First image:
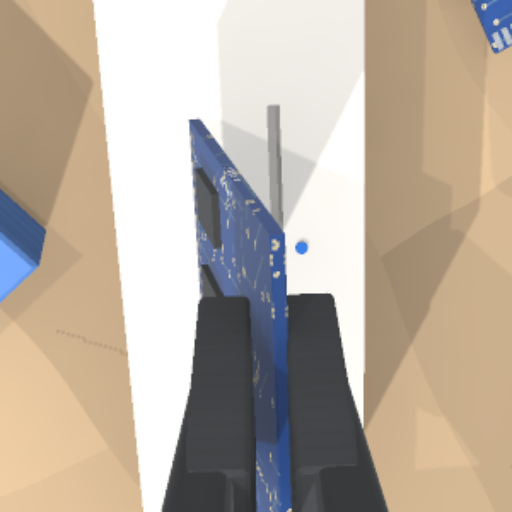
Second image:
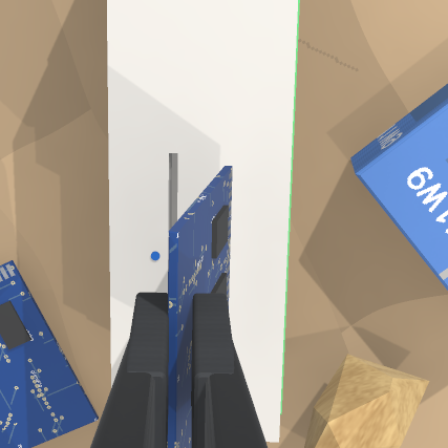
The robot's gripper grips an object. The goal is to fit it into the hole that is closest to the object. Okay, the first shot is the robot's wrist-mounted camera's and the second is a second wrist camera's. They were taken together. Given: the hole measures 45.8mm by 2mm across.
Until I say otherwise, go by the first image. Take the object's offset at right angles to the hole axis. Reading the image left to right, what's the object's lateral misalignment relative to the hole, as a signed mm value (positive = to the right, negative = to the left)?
-11.9 mm
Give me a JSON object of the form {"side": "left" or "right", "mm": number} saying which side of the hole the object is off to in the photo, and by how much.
{"side": "left", "mm": 11.9}
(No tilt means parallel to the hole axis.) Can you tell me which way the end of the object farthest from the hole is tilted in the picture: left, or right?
Right
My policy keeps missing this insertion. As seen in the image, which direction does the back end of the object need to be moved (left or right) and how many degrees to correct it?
Left, 6 degrees
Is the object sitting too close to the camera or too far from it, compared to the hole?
Too close
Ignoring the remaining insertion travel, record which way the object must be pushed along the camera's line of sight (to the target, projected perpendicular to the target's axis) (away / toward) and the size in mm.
Away, 3.0 mm
